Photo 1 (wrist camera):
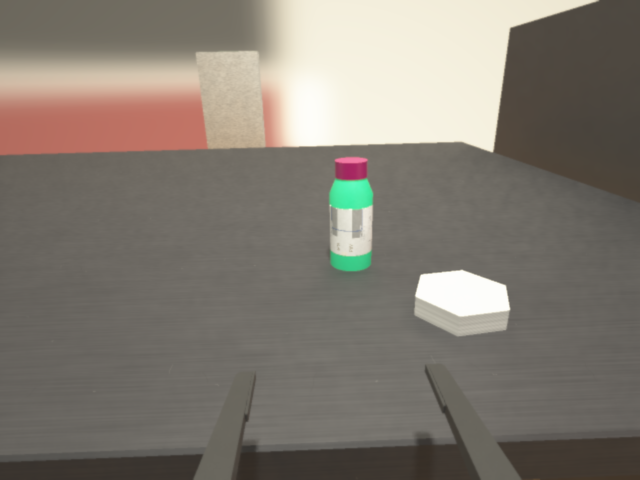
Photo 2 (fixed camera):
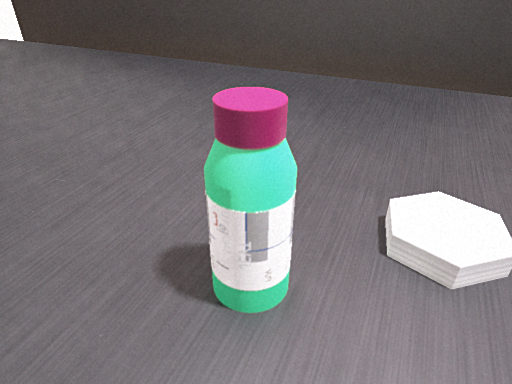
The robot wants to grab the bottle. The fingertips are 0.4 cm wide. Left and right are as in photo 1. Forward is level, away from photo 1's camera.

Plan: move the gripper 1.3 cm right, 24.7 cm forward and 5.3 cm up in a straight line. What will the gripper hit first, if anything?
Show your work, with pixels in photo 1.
Path of the gripper's tip: (340, 370) to (341, 151)
Height above the table: 4.4 cm to 9.8 cm
Nothing is in the way.
Answer: Nothing
